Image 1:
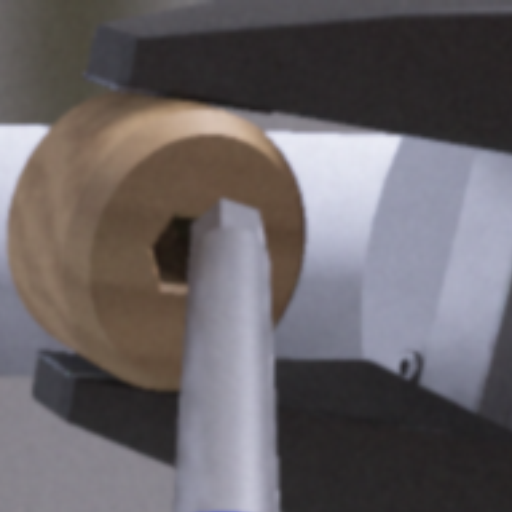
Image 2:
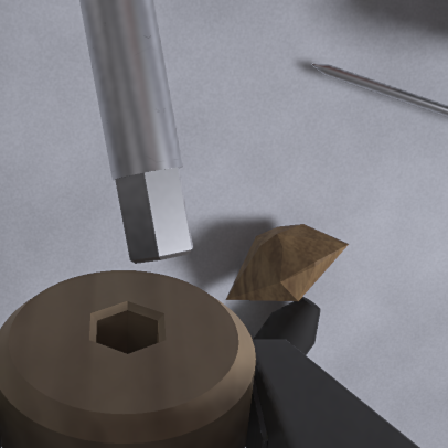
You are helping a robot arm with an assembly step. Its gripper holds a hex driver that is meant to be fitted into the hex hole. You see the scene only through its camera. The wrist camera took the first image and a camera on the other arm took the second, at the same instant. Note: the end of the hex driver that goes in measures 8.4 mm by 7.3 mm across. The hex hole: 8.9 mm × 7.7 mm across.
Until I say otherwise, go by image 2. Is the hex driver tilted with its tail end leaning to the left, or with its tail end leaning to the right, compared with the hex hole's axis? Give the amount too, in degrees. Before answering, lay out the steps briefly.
Tip at (162, 257)
20 mm back along its center line: (132, 87)
If it were straight, that would be at (168, 95)
The difference has a component of 35.7 px to the left
At about 9.12 px/mm, that's 35.7 / 9.12 = 3.9 mm
Its tail end leans asin(3.9 / 20) = 11° that way, so its tip points to the right
Answer: 11° left
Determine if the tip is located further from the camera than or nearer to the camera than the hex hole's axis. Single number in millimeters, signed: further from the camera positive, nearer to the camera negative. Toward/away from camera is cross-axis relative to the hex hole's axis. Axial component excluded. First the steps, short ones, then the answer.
Image 2: tip at (162, 257), hex hole at (127, 326)
Image 1: tip at (229, 234), hex hole at (187, 253)
Let g be the gap along the axis, d the offset away from image 2's camera, and s the offset to the right in image 2
s ≈ 4.1 mm
In image 2 it looks 8.1 mm out along the axis: 0.79 g + 0.61 d - 0.02 s = 8.1
In image 1 it looks 3.2 mm out along the axis: 0.54 g - 0.81 d - 0.2 s = 3.2
Solving: g = 9.4 mm, d = 1.3 mm
Answer: 1.3
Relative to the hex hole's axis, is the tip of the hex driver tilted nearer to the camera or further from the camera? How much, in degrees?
29° nearer
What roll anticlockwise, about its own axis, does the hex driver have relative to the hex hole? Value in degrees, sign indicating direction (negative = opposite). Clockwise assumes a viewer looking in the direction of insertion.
-4
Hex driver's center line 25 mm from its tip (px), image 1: (228, 317)
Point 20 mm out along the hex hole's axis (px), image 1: (282, 296)
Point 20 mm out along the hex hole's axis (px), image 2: (128, 181)
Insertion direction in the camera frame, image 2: [0.00, 0.83, 0.56]
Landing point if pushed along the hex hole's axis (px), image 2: (160, 320)
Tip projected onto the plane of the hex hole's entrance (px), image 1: (186, 215)
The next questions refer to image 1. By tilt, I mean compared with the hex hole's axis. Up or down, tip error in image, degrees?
Up 17°
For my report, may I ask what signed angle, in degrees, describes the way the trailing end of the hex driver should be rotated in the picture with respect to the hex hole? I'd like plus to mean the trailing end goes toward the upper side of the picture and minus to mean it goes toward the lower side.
+17°
